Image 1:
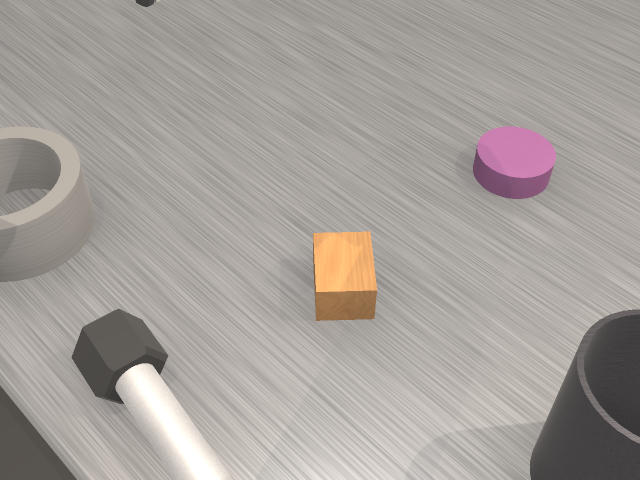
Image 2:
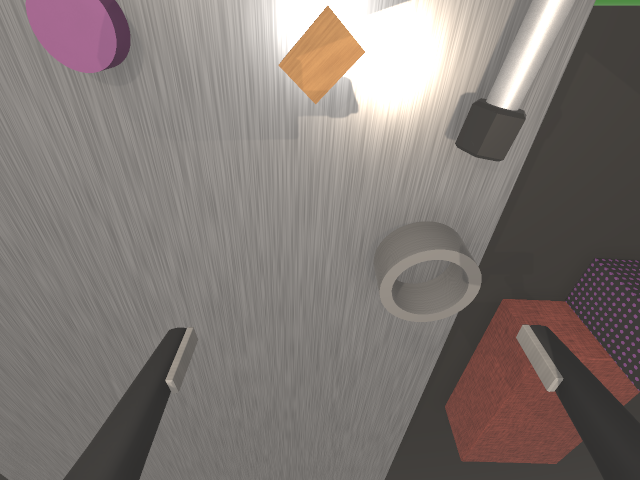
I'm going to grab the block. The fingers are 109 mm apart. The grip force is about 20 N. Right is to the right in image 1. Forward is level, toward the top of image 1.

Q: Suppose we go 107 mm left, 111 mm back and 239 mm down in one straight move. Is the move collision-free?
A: No
